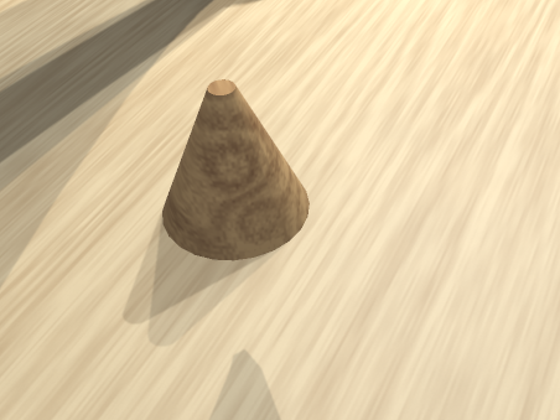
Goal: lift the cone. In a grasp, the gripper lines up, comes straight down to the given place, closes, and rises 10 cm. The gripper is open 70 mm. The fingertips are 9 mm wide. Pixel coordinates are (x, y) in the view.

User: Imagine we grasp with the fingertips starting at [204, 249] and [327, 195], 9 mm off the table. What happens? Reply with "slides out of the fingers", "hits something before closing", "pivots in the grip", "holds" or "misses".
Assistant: slides out of the fingers
